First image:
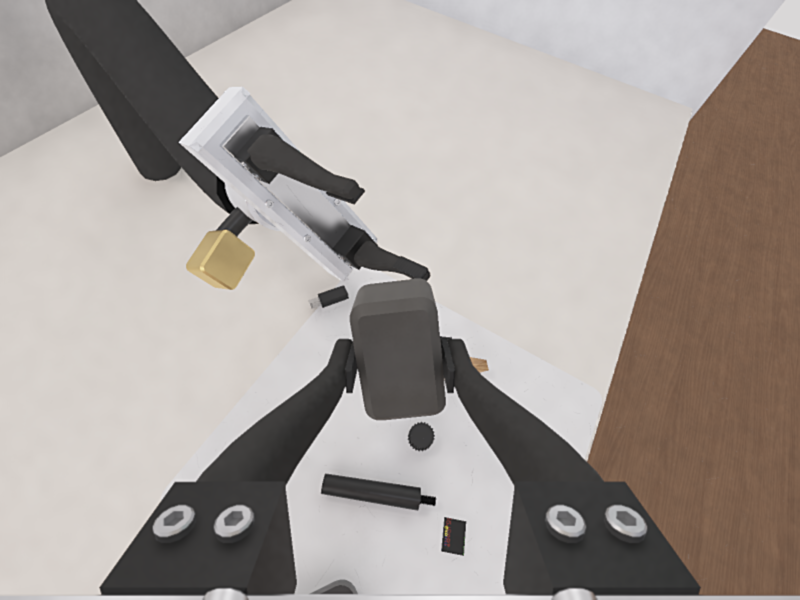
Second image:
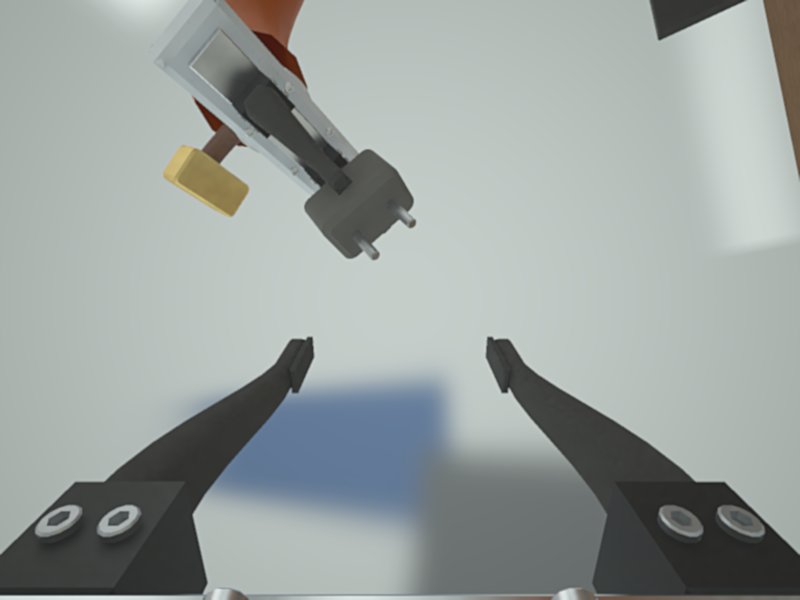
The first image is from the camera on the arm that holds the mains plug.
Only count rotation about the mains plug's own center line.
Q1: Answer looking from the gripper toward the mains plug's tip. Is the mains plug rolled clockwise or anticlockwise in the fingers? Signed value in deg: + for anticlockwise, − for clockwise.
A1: 7
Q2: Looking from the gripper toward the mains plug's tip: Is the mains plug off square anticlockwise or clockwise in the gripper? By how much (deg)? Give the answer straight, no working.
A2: 7 deg anticlockwise
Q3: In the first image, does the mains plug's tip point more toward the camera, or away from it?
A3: away
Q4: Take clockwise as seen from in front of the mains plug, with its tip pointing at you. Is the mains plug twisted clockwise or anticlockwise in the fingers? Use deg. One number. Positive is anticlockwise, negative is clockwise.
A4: -7
